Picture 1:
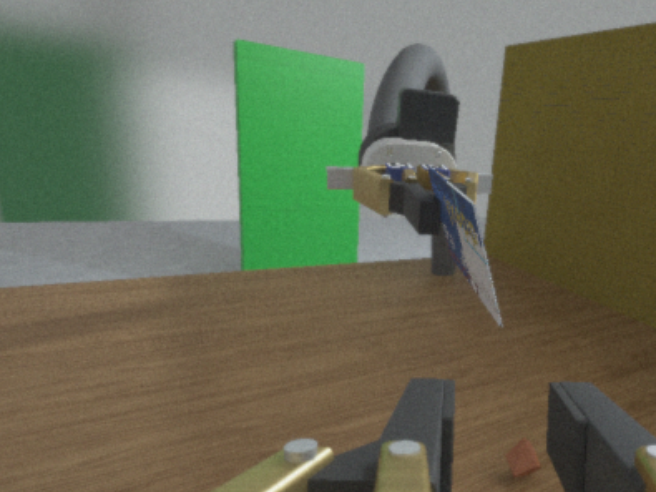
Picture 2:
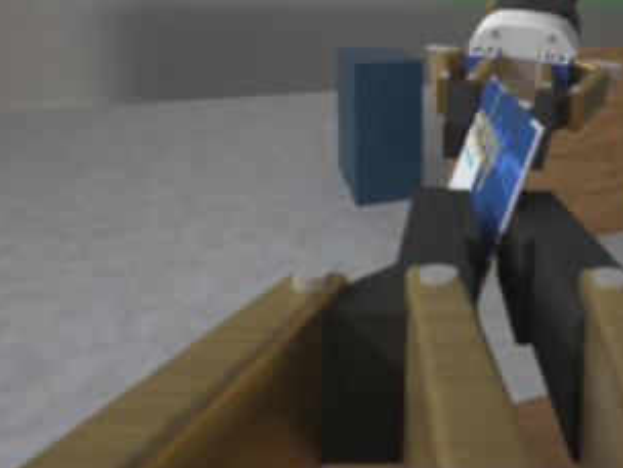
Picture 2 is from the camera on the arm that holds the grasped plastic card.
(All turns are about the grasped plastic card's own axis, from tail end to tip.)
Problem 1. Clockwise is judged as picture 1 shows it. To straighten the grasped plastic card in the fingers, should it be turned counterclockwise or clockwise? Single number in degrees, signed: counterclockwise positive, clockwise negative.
-18.3
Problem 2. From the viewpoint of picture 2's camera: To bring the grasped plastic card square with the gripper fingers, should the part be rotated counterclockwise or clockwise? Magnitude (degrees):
18.3 degrees counterclockwise
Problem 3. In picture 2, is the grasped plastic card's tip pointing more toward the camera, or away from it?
away
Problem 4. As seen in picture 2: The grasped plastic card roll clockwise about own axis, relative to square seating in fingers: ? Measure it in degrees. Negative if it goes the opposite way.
18.3
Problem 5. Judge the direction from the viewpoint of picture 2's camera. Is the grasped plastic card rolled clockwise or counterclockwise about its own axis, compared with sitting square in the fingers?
clockwise
